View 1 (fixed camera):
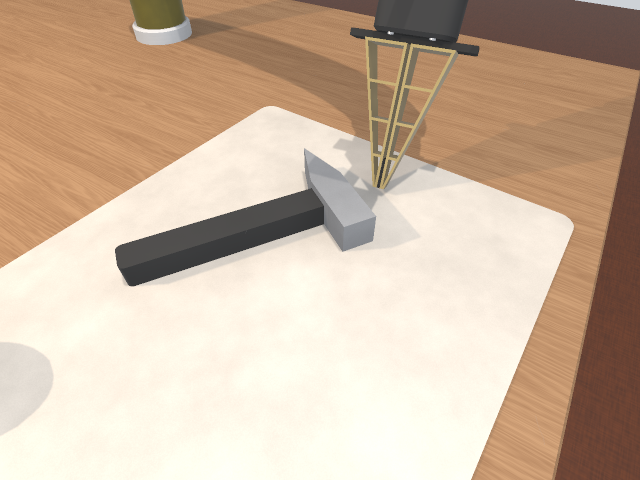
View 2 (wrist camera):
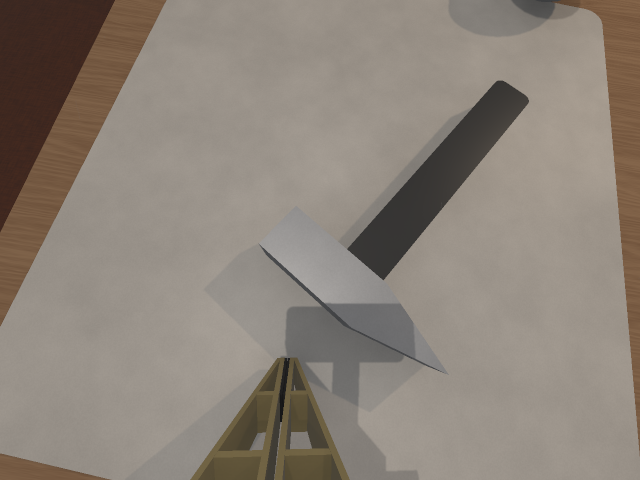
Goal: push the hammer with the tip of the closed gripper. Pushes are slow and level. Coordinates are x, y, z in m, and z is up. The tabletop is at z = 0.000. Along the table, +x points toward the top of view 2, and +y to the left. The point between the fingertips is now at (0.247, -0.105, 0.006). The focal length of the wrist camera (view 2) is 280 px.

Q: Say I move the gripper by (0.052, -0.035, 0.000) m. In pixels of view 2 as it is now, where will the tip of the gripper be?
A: (349, 274)

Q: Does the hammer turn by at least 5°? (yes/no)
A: no

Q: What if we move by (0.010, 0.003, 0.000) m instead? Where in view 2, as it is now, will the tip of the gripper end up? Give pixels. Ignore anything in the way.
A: (283, 349)

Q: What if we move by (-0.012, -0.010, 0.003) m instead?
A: (306, 395)

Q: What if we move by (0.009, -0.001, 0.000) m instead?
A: (289, 352)

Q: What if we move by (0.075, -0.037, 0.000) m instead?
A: (351, 238)
